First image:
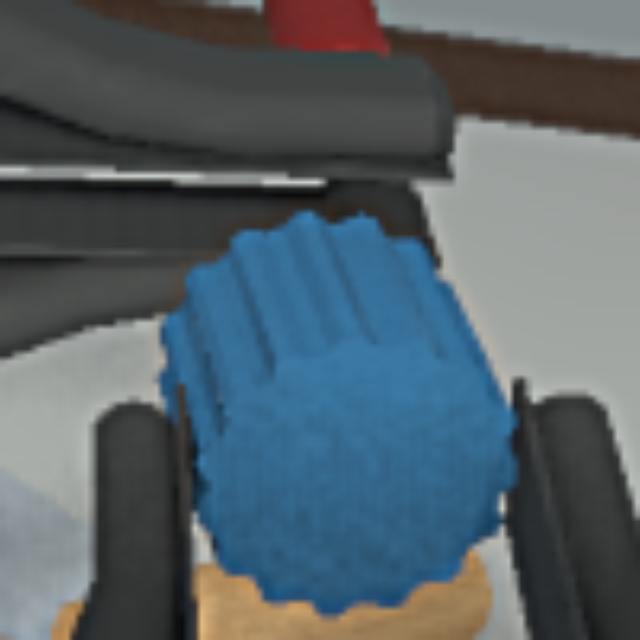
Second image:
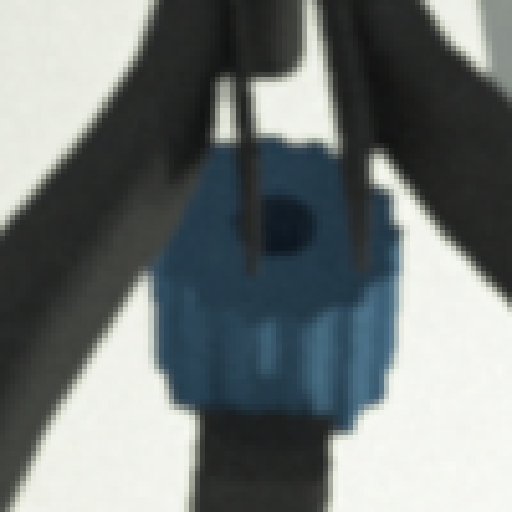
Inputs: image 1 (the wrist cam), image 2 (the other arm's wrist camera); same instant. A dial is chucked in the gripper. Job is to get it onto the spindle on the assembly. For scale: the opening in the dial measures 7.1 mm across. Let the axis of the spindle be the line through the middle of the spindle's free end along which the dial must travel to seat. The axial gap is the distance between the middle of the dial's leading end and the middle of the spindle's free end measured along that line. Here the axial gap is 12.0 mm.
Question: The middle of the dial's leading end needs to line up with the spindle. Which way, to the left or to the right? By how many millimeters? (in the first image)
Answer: Right, 7 mm

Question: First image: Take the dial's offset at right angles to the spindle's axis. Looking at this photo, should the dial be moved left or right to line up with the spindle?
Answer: It should be moved right.
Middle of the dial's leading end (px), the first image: (309, 348)
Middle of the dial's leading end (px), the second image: (275, 224)
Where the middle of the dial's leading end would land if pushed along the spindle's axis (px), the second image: (279, 115)

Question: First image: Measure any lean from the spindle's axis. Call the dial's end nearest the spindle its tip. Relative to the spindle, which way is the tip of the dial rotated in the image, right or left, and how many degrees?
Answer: Left, 5 degrees

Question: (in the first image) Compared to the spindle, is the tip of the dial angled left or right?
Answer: Left.
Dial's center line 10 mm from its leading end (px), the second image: (274, 303)

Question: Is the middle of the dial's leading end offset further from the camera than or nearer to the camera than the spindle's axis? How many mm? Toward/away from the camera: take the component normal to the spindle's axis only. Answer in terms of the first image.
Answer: Nearer, 3 mm

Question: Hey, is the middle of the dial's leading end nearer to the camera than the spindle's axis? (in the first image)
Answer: Yes
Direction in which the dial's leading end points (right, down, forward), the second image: [-0.04, -0.79, -0.61]
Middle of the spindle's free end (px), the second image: (265, 56)
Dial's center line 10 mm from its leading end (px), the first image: (338, 425)
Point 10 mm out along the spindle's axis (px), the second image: (262, 146)
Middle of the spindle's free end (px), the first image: (391, 272)
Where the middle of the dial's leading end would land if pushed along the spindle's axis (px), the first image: (291, 262)
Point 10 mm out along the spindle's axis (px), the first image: (411, 344)

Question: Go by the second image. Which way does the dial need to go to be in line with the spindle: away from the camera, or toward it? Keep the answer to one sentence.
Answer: It needs to go away from the camera.

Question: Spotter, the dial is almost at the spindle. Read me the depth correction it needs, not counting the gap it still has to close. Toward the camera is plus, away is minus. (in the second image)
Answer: -7 mm
